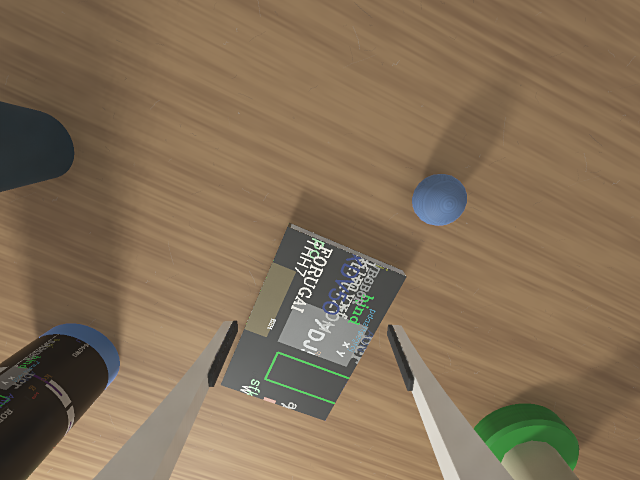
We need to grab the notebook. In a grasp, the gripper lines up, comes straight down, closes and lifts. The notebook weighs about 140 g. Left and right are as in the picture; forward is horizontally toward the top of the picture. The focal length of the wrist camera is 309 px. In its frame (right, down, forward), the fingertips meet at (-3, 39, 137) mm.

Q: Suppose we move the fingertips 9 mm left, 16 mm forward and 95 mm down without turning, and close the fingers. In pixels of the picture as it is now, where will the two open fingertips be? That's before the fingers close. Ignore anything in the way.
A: (256, 232) and (348, 235)

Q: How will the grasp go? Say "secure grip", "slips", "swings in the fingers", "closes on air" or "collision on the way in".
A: slips
